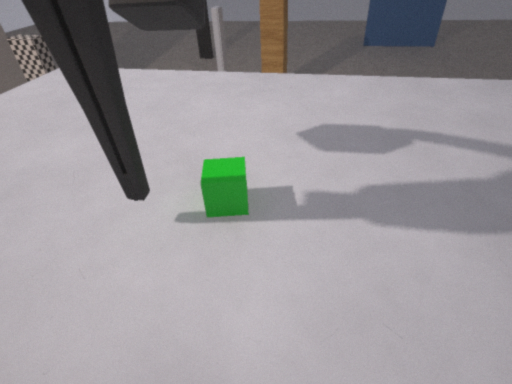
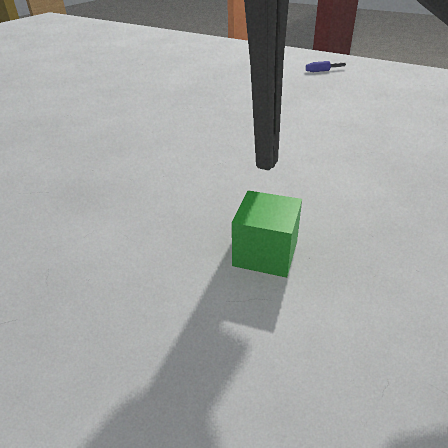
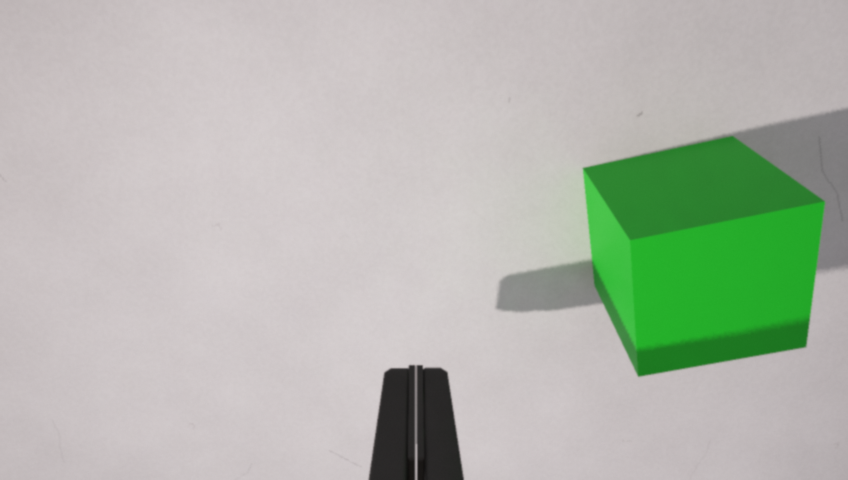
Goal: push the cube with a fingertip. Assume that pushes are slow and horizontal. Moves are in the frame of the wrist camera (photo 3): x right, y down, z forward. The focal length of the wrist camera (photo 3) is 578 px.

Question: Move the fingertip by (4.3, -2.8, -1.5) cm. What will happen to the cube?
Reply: It slides, and turns clockwise by about 35° (seen from above).
